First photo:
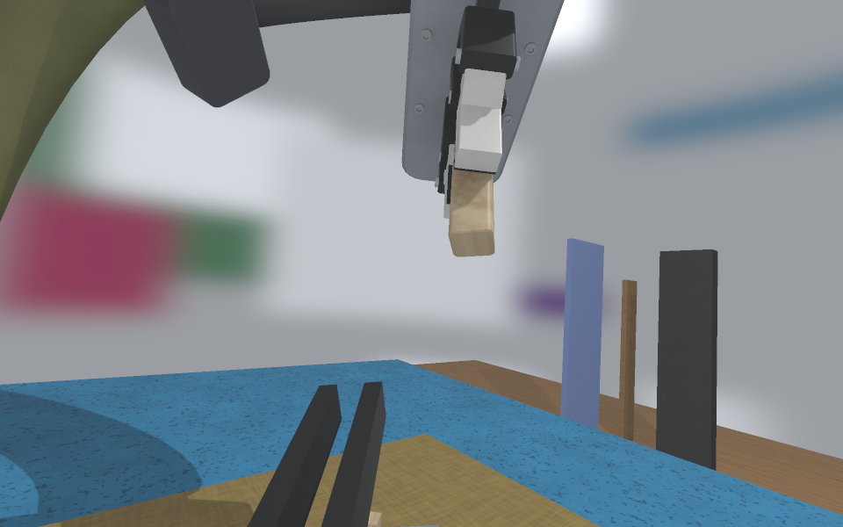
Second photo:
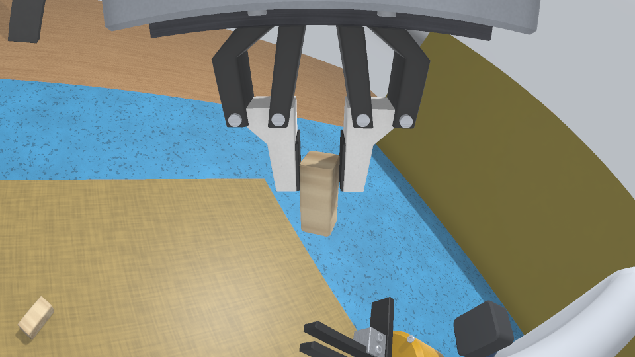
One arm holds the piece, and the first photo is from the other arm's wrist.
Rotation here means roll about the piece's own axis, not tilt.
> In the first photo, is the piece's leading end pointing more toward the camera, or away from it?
toward
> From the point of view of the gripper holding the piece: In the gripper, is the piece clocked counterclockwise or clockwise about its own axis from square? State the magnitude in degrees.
clockwise, 18°
